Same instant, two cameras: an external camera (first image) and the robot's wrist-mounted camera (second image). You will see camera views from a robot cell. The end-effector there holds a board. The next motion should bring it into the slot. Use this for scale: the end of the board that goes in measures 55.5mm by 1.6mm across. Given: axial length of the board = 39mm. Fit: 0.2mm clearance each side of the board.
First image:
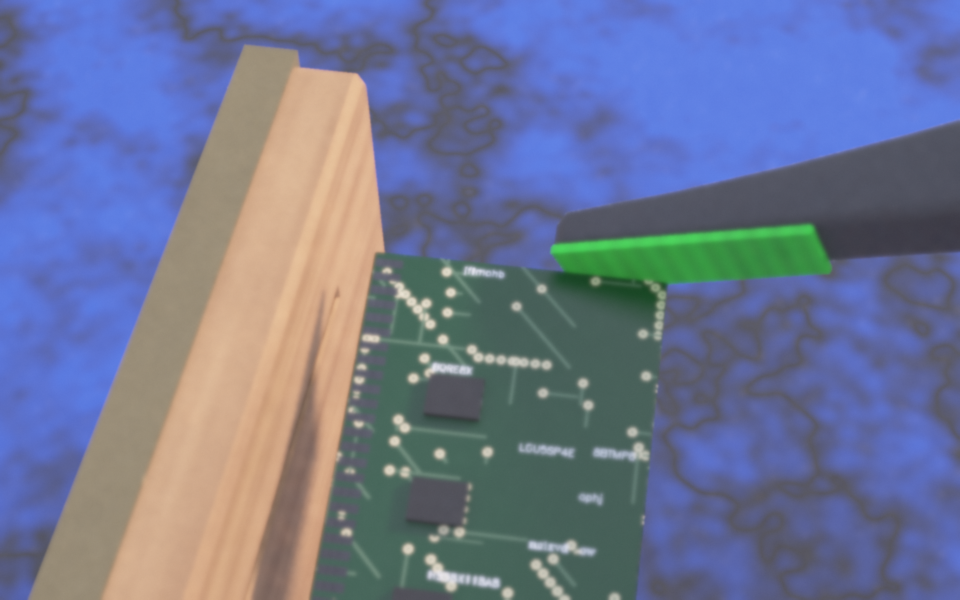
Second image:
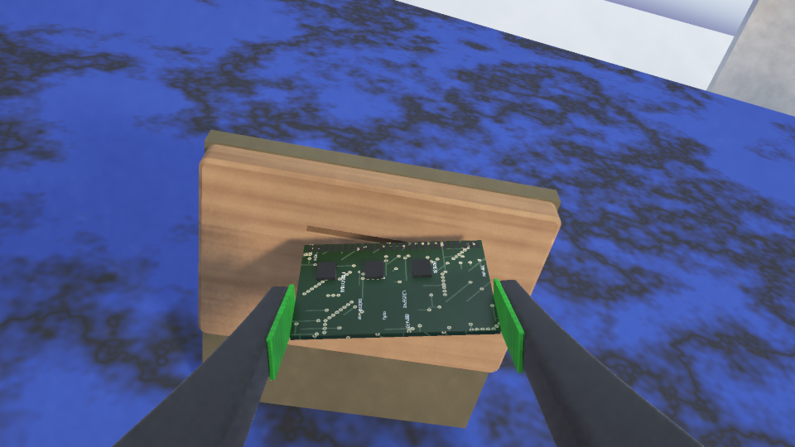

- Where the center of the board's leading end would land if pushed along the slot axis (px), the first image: [282, 441]

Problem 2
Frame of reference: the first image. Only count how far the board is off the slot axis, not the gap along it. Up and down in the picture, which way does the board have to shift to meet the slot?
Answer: Down
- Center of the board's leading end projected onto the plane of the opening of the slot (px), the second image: [393, 230]
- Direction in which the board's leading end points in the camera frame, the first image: [-0.99, -0.11, 0.10]
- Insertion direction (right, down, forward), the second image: [0.00, -0.58, 0.82]
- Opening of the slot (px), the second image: [391, 242]

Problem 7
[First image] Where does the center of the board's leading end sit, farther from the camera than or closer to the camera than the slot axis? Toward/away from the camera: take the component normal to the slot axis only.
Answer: Closer

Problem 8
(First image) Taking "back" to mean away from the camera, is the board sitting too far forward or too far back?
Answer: too far forward
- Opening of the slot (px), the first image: [288, 461]

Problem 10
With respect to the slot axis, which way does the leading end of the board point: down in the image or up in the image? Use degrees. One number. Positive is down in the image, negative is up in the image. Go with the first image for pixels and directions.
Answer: +1.1
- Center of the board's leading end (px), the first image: [338, 449]

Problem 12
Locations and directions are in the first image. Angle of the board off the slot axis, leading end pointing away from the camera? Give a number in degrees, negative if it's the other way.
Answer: -2.0

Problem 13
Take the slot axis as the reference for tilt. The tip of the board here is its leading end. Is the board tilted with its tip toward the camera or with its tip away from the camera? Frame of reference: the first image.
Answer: It's tilted 2.0° with its tip toward the camera.
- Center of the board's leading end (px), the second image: [393, 244]
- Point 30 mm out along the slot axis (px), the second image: [389, 305]
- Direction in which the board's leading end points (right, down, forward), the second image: [-0.02, -0.60, 0.80]

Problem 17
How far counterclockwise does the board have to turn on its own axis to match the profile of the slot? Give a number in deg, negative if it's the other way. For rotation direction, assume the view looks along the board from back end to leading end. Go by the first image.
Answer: -12.0
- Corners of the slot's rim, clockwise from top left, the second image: [307, 226], [473, 253], [471, 258], [307, 231]
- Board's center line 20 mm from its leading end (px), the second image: [394, 287]
